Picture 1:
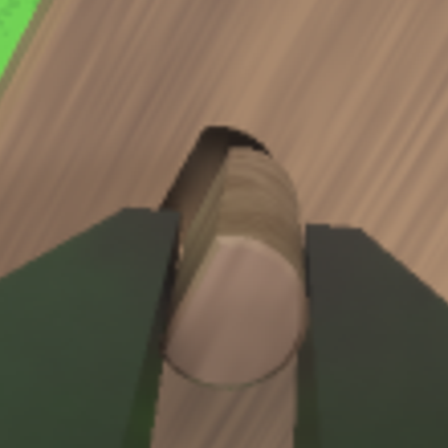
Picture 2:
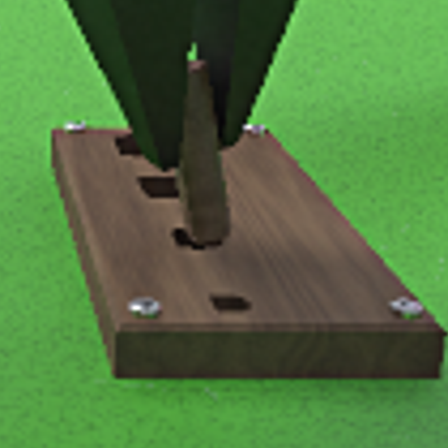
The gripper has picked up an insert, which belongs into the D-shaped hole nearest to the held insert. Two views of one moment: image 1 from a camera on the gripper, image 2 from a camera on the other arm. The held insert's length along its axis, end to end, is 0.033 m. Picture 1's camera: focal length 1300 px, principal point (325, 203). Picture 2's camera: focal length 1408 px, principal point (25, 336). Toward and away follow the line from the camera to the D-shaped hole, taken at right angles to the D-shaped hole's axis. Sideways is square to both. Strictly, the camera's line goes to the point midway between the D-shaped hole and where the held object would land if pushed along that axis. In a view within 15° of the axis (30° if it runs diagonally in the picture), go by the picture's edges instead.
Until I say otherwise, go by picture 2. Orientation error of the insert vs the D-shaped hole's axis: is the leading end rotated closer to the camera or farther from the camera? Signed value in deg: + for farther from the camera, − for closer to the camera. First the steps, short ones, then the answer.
If it were straight, the insert would be seen about 72° from end-on
It's seen about 69° from end-on
Its tail end leans 72 - 69 = 3° closer to the camera, so its leading end points farther from the camera
Answer: 3
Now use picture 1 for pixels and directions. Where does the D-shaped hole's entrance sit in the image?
(214, 190)
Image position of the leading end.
(239, 205)
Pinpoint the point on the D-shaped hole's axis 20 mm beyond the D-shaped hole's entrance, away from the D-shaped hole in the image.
(257, 271)
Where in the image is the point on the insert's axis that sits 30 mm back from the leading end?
(228, 300)
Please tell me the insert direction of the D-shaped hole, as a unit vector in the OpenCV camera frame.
[-0.25, -0.32, 0.92]
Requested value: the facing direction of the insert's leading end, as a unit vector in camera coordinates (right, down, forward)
[-0.04, -0.22, 0.97]
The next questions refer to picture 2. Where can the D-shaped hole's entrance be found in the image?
(192, 238)
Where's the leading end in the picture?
(205, 235)
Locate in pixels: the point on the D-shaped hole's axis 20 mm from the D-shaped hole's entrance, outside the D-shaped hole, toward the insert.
(200, 137)
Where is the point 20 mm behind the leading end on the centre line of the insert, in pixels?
(188, 136)
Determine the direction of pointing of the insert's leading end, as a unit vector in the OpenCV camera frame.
[0.21, 0.90, 0.39]
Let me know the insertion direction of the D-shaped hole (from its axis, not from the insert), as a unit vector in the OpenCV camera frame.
[-0.03, 0.92, 0.38]
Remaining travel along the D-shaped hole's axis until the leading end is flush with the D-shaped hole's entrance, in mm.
0.8 mm
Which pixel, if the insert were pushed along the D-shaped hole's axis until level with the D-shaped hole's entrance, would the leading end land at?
(205, 238)
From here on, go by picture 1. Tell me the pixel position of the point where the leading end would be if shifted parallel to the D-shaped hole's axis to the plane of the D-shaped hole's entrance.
(237, 202)
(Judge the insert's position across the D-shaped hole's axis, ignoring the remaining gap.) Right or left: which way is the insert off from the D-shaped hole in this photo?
It's off to the right.
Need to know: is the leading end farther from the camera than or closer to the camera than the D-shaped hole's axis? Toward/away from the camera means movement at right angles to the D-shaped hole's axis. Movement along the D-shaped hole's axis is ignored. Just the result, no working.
farther
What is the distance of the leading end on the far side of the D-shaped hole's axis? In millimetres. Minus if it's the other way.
2.1
